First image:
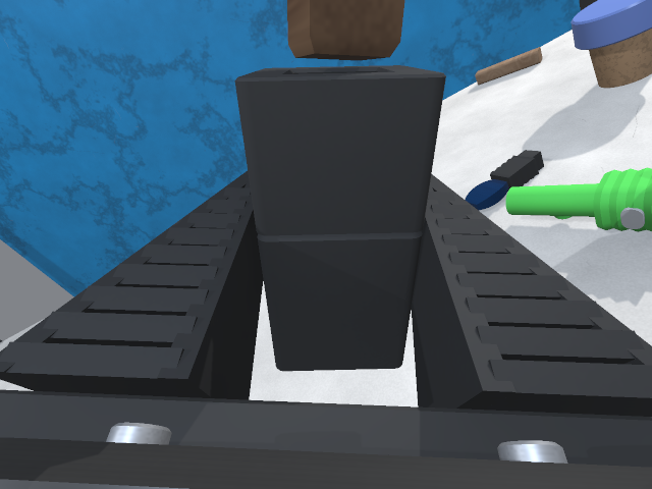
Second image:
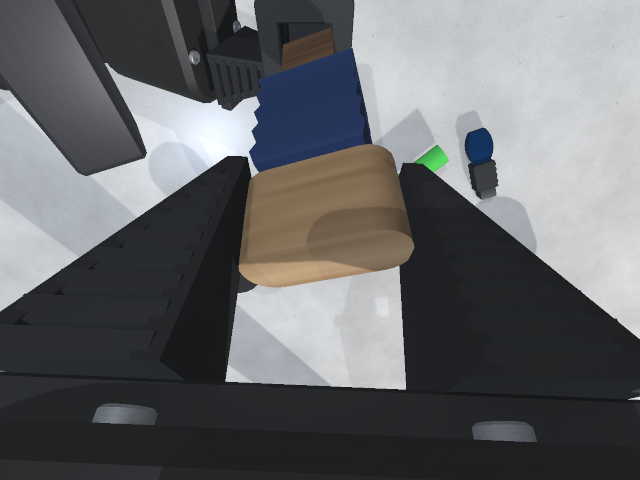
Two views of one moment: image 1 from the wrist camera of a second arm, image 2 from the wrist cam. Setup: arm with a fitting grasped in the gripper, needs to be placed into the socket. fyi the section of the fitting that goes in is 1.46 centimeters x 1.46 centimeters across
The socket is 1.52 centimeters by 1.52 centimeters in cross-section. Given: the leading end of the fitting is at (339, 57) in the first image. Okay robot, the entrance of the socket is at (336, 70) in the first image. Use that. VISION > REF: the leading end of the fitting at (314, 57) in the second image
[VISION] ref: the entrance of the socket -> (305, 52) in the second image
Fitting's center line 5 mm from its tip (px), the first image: (340, 22)
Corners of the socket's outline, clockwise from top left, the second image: (278, 24), (330, 24), (329, 76), (283, 76)
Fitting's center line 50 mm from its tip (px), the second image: (319, 173)
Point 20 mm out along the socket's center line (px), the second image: (301, 86)
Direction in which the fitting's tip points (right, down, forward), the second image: [-0.03, -0.84, 0.55]
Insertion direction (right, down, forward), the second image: [0.04, -0.81, 0.58]
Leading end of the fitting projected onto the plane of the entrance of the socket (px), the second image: (314, 54)
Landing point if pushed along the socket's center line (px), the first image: (339, 69)

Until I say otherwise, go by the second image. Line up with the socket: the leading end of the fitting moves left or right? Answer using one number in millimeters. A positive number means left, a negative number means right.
2.8

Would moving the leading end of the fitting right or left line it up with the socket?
Left

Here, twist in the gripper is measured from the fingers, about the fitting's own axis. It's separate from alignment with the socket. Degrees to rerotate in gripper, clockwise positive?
+18.6°

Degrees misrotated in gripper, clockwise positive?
-18.6°

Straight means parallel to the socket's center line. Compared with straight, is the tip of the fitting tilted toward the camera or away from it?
The tip is tilted 1.8° toward the camera.

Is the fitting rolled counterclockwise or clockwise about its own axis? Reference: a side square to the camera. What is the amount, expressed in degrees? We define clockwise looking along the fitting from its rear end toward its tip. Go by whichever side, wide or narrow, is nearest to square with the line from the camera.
Counterclockwise, 15.6°

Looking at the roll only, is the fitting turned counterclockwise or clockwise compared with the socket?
Counterclockwise

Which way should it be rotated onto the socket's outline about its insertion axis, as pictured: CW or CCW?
CW

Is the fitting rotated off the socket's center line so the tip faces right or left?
Left

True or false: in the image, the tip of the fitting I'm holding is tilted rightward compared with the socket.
False

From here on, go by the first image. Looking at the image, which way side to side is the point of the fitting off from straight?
Left

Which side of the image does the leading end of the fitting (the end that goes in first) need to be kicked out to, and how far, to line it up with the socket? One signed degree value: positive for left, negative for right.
-2.2°
